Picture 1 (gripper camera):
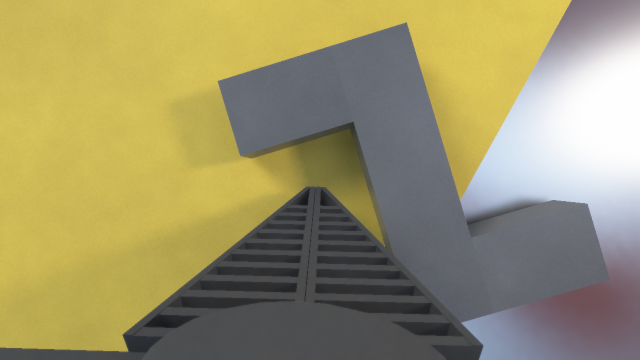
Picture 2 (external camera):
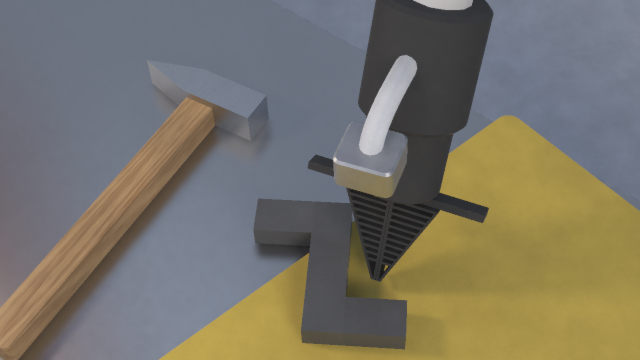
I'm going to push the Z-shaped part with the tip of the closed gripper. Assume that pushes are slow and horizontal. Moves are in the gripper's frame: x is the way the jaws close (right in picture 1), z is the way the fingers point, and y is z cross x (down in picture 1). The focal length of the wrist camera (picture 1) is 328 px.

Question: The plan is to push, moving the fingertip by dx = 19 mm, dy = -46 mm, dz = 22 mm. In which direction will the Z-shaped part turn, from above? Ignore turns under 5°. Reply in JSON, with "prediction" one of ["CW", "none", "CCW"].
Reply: {"prediction": "CW"}
